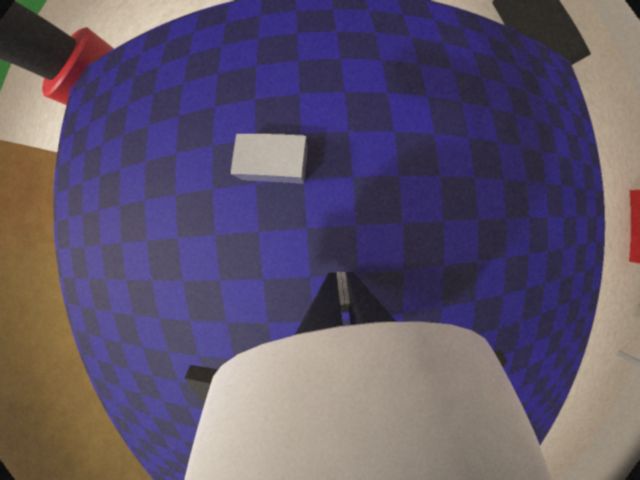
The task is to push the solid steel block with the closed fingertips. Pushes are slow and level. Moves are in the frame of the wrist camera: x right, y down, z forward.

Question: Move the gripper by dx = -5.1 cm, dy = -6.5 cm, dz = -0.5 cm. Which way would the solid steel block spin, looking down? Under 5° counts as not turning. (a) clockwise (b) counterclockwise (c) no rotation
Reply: a
